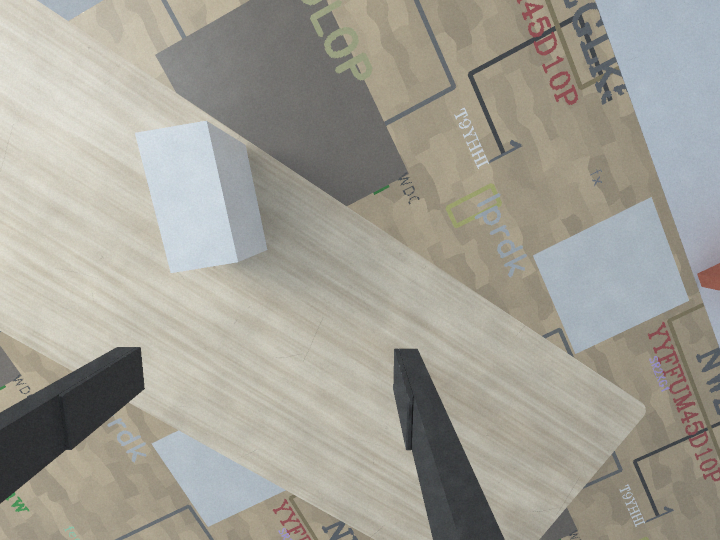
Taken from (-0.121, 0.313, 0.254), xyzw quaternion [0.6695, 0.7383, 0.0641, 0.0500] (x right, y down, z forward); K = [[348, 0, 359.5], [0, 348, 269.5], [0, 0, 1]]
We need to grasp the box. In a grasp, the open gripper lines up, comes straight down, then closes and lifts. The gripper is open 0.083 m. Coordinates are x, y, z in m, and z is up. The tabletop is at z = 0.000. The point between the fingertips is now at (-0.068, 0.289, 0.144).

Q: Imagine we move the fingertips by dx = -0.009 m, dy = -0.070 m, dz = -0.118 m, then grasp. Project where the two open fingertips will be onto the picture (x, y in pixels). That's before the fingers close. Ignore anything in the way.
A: (144, 266) and (271, 267)

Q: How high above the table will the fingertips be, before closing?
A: 0.026 m

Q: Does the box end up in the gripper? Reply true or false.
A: false

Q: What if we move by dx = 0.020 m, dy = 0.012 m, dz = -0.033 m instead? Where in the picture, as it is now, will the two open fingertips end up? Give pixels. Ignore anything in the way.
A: (216, 378) and (406, 379)

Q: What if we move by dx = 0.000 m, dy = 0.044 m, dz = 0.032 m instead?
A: (247, 440) and (582, 440)

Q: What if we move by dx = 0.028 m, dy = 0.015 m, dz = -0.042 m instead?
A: (229, 387) and (408, 388)

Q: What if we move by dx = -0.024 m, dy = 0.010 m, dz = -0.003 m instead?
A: (180, 298) and (431, 300)
